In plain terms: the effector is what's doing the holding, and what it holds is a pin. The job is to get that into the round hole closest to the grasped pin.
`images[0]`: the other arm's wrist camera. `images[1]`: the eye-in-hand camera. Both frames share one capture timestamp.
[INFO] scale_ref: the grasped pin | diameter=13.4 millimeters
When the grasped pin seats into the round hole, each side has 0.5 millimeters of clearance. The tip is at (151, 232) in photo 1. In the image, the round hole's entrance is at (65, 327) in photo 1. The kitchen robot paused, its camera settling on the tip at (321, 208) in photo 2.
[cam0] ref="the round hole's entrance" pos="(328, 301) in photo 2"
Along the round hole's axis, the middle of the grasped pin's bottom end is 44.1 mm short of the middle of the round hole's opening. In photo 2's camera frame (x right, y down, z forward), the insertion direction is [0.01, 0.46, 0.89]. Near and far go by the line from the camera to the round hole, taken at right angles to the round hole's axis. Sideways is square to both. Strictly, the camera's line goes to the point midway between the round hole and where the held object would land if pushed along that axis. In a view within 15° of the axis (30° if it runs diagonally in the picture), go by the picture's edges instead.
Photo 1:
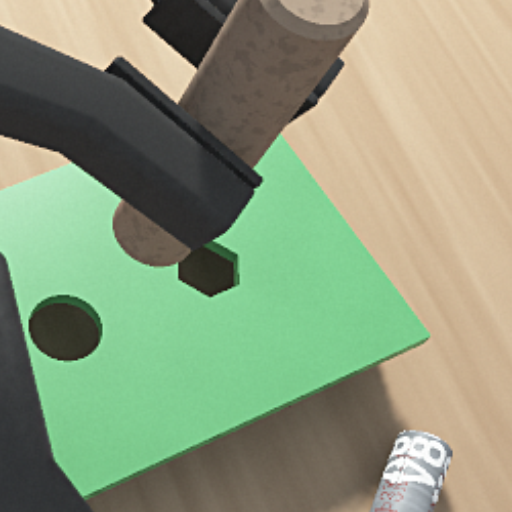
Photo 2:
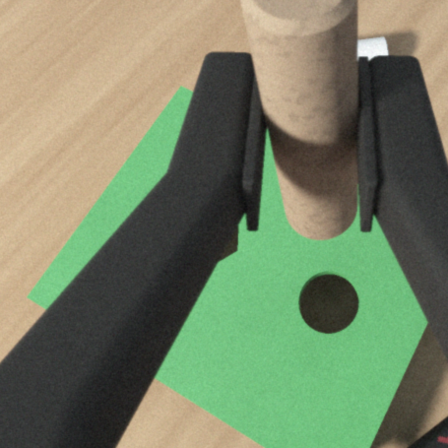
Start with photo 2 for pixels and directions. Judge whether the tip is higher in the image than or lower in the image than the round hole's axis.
Higher
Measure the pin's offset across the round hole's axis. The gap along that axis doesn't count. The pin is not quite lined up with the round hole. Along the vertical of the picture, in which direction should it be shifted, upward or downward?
Downward
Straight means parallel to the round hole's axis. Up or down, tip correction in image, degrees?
Up 7°
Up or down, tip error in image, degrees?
Down 7°
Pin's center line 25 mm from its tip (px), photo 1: (206, 149)
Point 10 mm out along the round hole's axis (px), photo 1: (72, 303)
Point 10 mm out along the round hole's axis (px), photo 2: (327, 293)
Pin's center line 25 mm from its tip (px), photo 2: (314, 140)
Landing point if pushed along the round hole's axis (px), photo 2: (329, 262)
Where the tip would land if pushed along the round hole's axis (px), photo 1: (105, 353)
